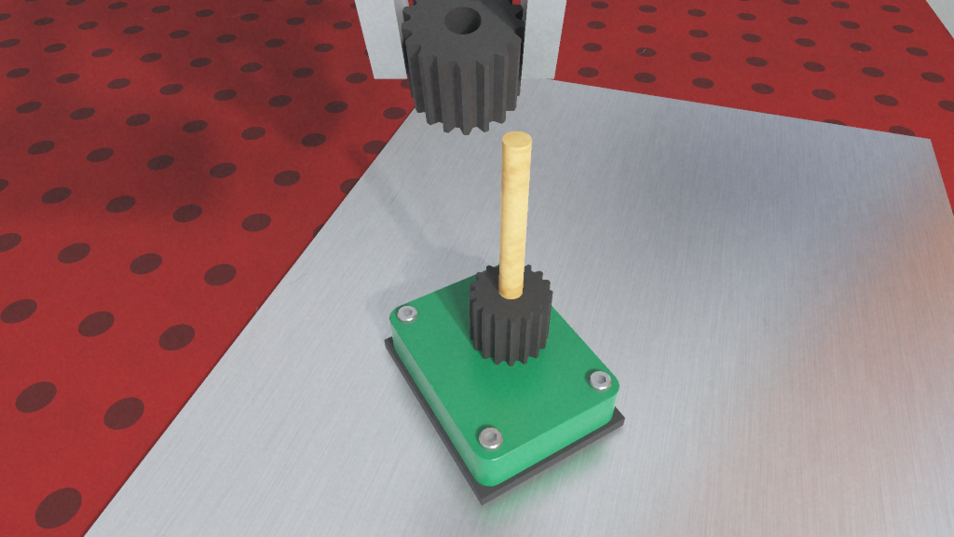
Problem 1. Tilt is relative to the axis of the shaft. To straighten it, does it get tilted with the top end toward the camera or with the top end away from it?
Top away
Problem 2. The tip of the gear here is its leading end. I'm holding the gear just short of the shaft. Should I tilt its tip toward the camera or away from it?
Toward the camera.
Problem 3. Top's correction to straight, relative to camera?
21° away from the camera.
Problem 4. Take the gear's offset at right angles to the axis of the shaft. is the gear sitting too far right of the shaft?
no
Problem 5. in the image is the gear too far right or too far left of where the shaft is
too far left
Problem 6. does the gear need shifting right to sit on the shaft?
yes
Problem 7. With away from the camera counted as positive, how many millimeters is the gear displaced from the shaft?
1.9 mm
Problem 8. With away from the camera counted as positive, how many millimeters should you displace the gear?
-1.9 mm
